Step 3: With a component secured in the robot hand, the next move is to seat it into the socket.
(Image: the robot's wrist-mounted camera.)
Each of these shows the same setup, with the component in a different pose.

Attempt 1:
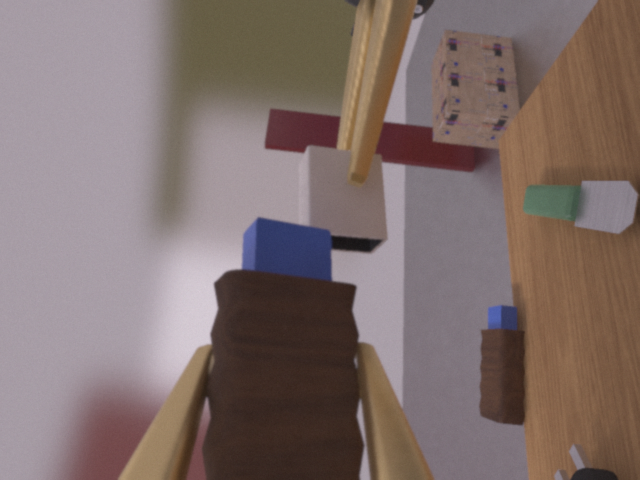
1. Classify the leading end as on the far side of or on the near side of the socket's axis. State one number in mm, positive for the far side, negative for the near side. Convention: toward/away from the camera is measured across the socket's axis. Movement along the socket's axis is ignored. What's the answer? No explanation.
-19

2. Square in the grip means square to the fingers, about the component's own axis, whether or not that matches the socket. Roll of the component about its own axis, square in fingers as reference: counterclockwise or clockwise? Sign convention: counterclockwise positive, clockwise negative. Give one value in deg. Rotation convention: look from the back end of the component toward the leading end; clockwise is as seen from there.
-26

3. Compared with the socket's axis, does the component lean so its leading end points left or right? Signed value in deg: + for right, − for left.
0

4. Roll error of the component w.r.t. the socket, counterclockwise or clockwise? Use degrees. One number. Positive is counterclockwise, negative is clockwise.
-11
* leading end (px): (287, 230)

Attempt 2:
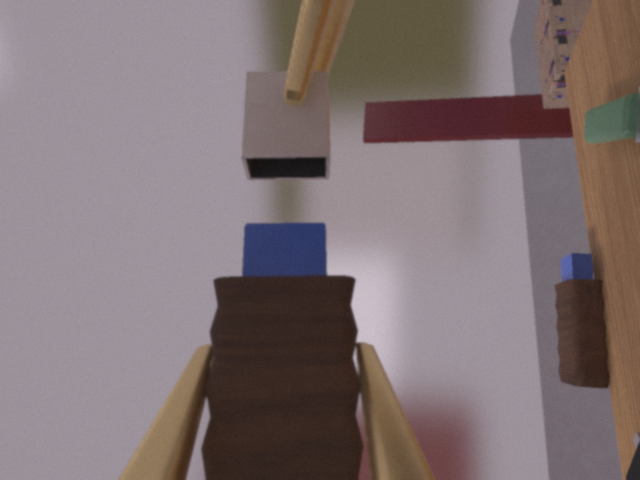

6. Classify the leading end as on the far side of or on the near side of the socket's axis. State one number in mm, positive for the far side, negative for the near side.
0

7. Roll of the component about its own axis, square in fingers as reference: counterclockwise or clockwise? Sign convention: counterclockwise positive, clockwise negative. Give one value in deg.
0

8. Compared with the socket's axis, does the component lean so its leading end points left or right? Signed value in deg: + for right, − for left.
0

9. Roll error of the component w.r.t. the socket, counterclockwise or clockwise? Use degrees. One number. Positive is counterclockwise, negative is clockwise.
0
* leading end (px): (286, 230)

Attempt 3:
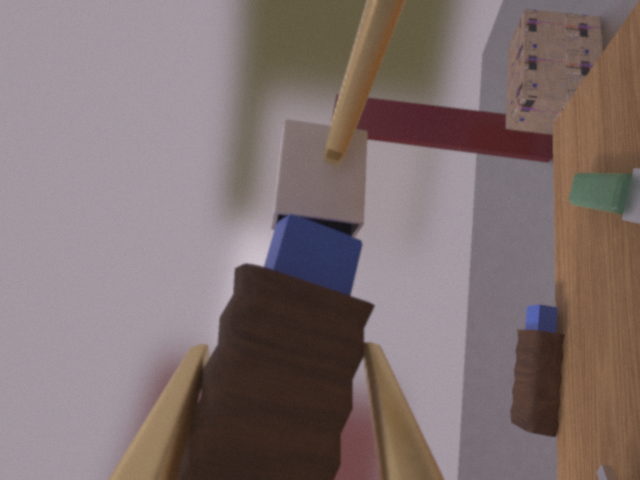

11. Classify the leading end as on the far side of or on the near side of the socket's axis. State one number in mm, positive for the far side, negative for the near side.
-8

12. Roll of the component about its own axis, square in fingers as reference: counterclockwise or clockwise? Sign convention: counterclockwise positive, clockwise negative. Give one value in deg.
-23

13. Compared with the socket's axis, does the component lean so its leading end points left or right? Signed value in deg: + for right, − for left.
10

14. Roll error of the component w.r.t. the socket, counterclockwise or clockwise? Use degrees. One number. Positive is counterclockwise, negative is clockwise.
-15
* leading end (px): (319, 230)

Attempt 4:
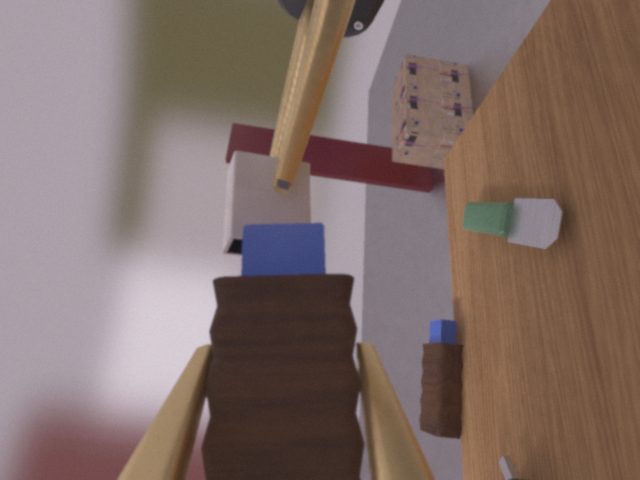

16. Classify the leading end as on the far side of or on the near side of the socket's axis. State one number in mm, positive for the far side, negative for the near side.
-18

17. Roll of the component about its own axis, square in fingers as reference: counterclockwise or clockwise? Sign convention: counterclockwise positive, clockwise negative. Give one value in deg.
0

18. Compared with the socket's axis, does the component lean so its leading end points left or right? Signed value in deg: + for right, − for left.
0

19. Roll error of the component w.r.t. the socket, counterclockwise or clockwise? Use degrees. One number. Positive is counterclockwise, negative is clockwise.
20
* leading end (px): (284, 231)
